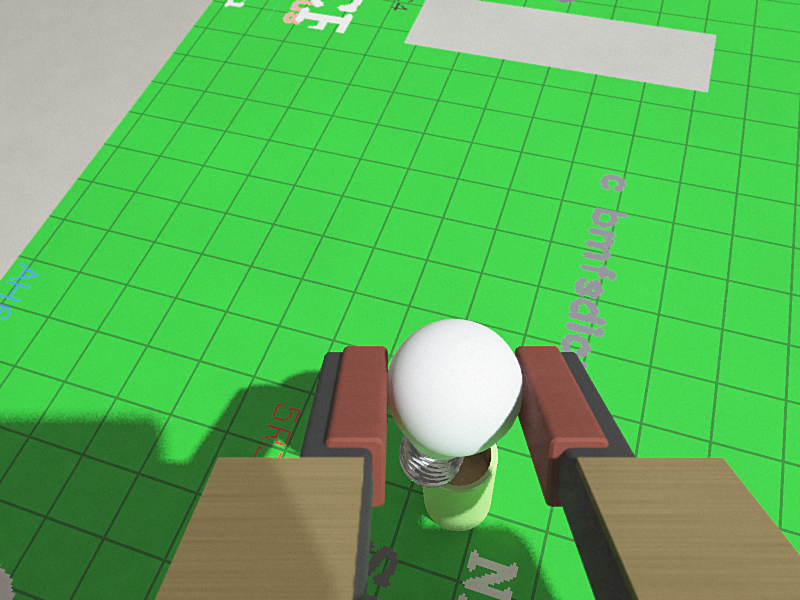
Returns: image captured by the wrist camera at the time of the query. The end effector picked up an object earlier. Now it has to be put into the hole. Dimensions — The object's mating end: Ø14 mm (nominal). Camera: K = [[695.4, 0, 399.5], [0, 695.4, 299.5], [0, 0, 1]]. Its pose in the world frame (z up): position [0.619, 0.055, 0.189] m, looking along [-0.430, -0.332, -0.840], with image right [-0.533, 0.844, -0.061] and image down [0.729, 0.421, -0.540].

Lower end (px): [429, 459]
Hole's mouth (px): [458, 453]
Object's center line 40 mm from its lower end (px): [464, 356]
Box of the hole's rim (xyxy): [425, 422, 491, 485]
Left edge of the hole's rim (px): [425, 453]
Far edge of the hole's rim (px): [457, 422]
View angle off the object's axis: 28.3°
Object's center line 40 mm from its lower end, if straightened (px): [422, 379]
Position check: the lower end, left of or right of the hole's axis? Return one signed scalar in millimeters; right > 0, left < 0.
-6.7
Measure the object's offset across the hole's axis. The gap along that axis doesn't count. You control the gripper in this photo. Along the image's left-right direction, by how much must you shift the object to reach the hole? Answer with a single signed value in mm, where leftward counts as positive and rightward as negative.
-6.7 mm
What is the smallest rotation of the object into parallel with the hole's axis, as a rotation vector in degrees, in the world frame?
[5, 12, 0]
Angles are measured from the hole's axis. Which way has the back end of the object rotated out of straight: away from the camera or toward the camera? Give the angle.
Away from the camera, 7.0°
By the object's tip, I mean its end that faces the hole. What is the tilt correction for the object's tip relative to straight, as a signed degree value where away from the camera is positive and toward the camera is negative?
+7.0°
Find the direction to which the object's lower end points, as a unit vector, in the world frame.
[0.20, -0.09, -0.98]
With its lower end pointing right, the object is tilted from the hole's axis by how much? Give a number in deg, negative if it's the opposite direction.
-10.7
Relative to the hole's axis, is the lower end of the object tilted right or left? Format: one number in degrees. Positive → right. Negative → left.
-10.7
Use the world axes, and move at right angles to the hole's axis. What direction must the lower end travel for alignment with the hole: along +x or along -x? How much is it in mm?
-x, 6.6 mm
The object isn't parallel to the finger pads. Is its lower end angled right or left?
Left
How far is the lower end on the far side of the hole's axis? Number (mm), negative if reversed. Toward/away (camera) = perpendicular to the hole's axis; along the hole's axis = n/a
-3.6
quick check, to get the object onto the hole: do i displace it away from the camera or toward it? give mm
away from the camera, 3.6 mm
